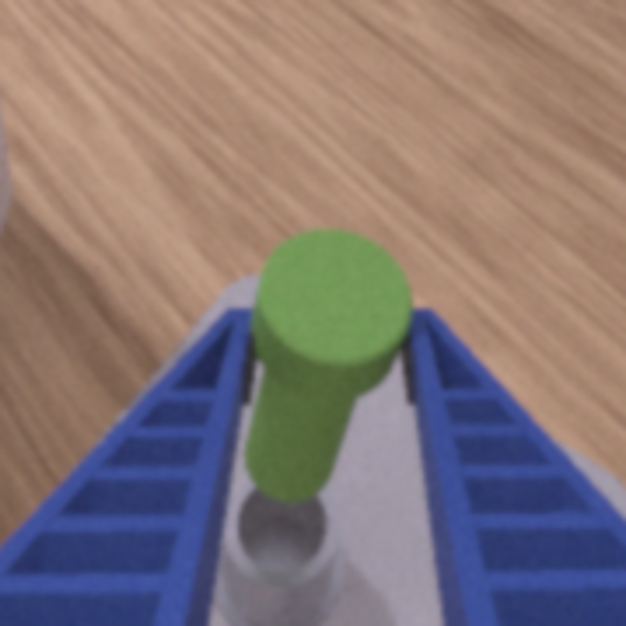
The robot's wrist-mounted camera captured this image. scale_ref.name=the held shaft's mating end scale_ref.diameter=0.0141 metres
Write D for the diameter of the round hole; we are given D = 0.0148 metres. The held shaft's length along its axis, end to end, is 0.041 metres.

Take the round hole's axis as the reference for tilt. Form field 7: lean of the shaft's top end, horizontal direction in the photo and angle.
Right, 5°

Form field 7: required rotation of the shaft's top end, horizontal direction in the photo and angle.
Left, 5°
